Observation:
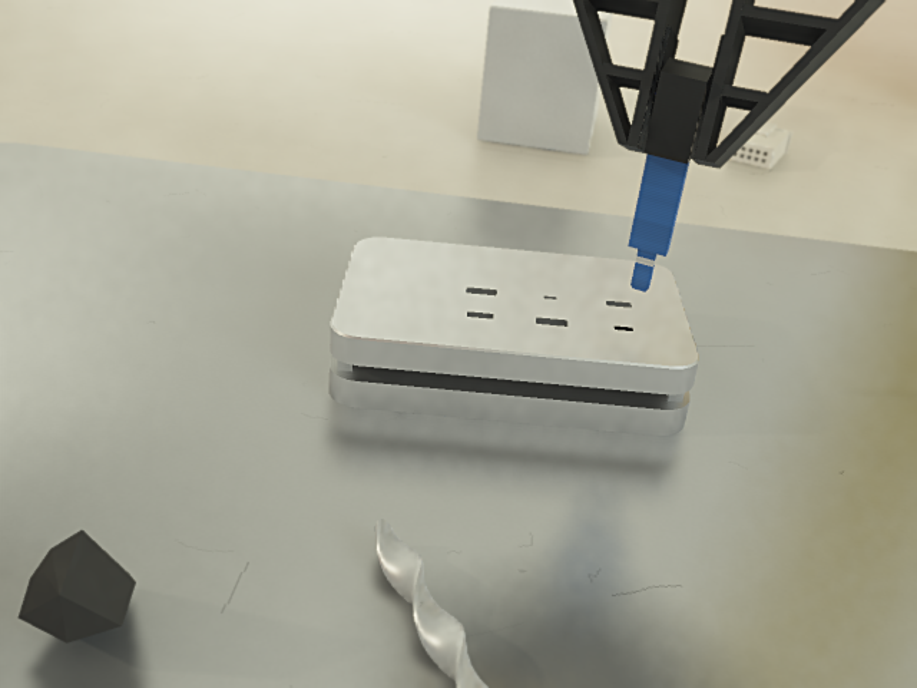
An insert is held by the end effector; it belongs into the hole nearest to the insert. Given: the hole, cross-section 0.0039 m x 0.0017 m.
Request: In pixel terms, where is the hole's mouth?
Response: x=623, y=328

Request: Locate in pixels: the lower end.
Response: x=639, y=288

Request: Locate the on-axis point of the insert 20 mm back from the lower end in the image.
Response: x=658, y=203

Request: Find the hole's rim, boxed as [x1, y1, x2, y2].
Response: [613, 325, 633, 331]

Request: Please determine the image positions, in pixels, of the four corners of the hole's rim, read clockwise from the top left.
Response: x=613, y=325, x=632, y=327, x=633, y=331, x=614, y=329

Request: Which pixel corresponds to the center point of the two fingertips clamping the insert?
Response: x=669, y=156

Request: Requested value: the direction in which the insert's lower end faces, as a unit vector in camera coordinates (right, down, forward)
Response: [-0.07, 0.77, 0.64]

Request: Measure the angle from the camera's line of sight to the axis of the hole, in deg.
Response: 63

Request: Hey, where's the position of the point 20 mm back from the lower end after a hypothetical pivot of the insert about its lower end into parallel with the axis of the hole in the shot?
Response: x=657, y=195

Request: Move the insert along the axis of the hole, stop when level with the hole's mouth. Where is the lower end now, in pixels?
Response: x=631, y=329

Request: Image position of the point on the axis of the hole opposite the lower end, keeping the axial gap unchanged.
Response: x=631, y=288

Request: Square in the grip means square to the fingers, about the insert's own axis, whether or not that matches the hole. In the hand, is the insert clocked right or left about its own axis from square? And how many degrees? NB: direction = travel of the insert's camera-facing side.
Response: Hard to tell from this view: probably between 15 degrees left and 21 degrees right. I'd look again from closer, or from another side.

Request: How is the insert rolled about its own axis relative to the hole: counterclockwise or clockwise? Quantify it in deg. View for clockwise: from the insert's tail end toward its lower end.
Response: Unclear from this view: somewhere between 34 degrees clockwise and 2 degrees counterclockwise. A closer look or another angle would help.

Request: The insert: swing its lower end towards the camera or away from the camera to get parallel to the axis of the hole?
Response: towards

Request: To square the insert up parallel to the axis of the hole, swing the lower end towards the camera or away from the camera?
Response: towards

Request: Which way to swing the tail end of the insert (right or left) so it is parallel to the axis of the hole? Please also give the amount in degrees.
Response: 1 degree left

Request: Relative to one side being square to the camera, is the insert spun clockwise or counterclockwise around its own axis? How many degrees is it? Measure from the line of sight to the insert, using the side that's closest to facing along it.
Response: Hard to tell from this view: somewhere between 20 degrees clockwise and 17 degrees counterclockwise. A closer look or another angle would help.
